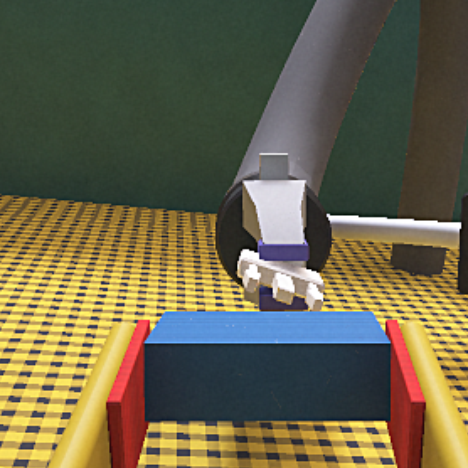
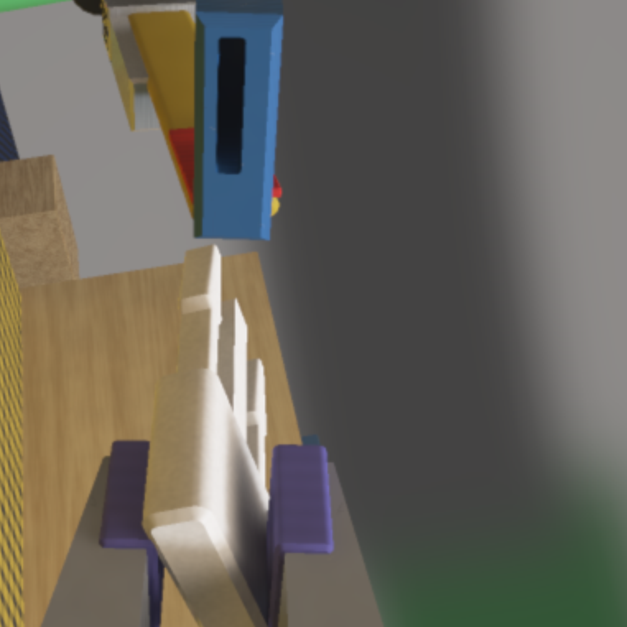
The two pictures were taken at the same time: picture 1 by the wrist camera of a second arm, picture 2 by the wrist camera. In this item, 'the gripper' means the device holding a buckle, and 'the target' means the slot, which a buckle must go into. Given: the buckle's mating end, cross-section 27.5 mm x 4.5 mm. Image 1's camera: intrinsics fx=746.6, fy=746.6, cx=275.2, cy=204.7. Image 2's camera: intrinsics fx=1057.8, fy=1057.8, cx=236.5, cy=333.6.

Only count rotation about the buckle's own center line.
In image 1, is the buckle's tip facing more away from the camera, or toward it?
Toward

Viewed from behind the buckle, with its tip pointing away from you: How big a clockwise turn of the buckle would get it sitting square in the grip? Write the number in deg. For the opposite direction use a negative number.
18.3

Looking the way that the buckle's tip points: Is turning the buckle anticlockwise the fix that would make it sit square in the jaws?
No
